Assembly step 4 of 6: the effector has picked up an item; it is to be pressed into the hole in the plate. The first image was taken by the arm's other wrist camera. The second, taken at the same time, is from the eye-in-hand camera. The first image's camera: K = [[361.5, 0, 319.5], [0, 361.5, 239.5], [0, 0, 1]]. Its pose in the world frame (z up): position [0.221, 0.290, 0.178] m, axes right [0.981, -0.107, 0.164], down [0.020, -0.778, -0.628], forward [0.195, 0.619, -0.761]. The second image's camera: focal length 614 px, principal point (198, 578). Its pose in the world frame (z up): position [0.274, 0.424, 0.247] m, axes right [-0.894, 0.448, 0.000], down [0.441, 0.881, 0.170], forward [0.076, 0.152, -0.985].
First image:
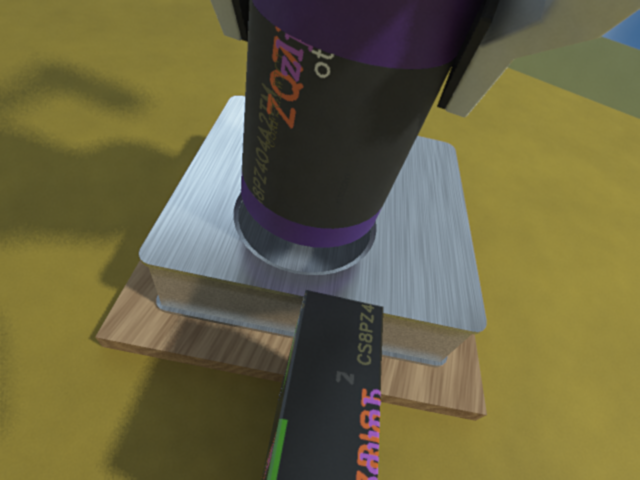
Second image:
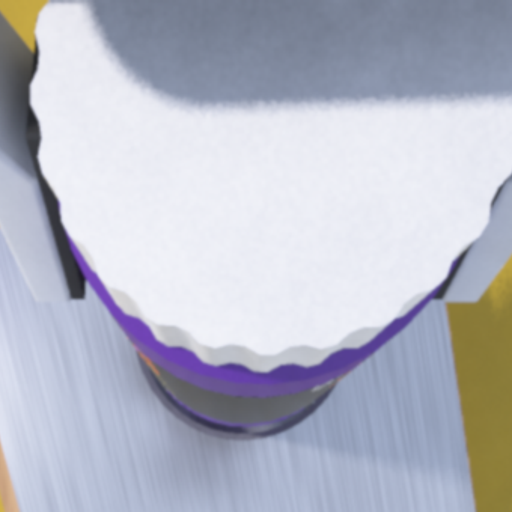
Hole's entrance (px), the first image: (306, 215)
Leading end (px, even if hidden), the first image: (310, 195)
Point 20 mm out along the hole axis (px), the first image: (314, 179)
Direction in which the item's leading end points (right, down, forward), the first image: [-0.20, 0.61, 0.76]
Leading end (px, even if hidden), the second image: (246, 317)
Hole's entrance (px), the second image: (243, 328)
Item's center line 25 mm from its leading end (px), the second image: (250, 289)
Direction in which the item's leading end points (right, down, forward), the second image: [0.04, -0.17, 0.98]
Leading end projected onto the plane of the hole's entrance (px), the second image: (243, 328)
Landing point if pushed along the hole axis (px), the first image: (306, 215)
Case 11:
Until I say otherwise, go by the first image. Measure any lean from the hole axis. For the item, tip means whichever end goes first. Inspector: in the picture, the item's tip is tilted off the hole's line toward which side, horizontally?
Left
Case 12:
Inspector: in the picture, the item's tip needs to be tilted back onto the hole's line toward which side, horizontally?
Right
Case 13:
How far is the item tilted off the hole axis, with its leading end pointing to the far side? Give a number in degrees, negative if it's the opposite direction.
1
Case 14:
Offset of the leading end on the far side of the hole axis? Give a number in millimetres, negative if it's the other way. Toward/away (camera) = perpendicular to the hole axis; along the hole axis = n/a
0.0
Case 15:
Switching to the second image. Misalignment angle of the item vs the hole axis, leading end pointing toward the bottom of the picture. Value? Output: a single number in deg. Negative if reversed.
0
